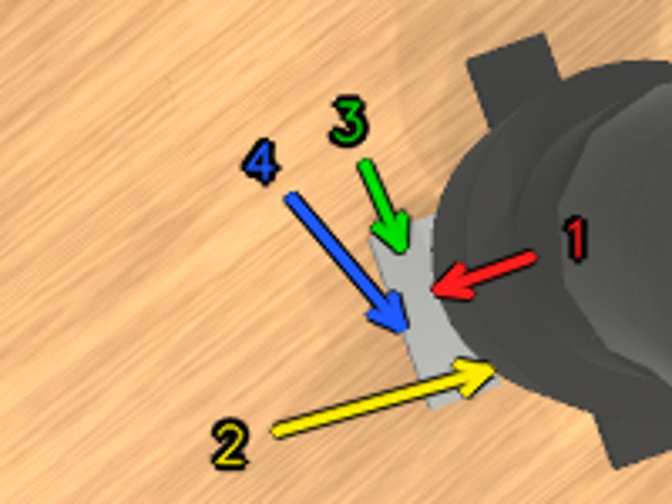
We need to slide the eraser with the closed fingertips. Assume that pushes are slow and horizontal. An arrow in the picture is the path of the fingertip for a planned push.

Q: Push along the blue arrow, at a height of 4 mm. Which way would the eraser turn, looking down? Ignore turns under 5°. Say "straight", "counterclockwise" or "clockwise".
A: straight
